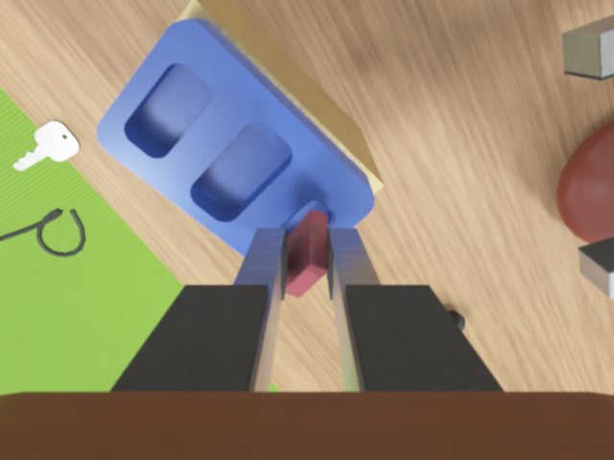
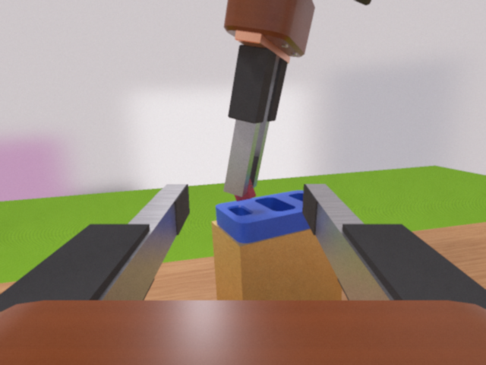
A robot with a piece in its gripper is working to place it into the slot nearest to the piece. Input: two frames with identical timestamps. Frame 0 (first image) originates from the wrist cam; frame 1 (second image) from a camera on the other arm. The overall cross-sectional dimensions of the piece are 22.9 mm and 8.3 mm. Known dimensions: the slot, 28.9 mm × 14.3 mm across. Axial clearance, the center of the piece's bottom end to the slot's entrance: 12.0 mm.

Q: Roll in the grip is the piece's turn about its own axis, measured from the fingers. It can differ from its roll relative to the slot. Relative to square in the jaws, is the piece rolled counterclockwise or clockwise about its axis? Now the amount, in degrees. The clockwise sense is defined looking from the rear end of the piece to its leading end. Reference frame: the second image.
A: Clockwise, 30°

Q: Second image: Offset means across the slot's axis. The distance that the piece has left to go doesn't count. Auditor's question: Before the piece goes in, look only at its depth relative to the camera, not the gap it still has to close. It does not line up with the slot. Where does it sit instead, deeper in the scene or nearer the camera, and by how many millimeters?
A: Nearer the camera, 4.1 mm

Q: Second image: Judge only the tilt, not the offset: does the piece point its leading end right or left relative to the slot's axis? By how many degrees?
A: Right, 18°

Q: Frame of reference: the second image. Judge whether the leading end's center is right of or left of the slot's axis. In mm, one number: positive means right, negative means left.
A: 6.4

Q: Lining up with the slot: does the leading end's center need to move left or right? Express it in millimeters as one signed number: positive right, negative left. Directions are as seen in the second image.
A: -6.4

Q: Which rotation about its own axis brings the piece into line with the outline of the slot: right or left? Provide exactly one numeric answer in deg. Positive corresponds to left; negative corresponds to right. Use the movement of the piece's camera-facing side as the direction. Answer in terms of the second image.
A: 14

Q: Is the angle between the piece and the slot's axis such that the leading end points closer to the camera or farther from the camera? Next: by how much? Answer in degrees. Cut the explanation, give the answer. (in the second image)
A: Closer, 9°

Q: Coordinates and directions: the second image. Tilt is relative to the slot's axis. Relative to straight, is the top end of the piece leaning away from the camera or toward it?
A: It leans 9 degrees away from the camera.

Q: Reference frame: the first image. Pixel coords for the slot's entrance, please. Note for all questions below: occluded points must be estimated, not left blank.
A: (303, 228)

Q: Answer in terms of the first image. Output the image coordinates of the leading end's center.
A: (306, 227)

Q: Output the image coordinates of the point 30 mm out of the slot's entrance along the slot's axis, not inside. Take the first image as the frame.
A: (302, 265)

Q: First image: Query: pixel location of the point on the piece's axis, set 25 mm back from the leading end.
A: (305, 275)

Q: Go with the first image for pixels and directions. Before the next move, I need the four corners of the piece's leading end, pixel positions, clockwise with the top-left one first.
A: (311, 208), (327, 215), (301, 243), (287, 238)

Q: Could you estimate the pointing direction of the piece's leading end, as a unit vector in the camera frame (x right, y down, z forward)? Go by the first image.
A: [0.02, -0.75, 0.66]

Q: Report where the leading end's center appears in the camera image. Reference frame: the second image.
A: (246, 198)

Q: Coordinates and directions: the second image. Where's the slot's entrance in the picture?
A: (240, 210)

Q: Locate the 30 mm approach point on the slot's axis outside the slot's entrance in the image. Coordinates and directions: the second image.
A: (238, 179)

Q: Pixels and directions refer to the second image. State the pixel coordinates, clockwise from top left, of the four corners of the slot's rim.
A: (227, 207), (240, 205), (253, 213), (239, 215)

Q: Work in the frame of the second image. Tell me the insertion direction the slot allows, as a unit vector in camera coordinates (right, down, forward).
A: [0.04, 0.97, 0.23]

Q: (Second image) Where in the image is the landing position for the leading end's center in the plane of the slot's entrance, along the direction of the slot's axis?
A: (246, 211)

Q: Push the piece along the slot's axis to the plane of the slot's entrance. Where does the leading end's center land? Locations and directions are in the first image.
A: (306, 214)
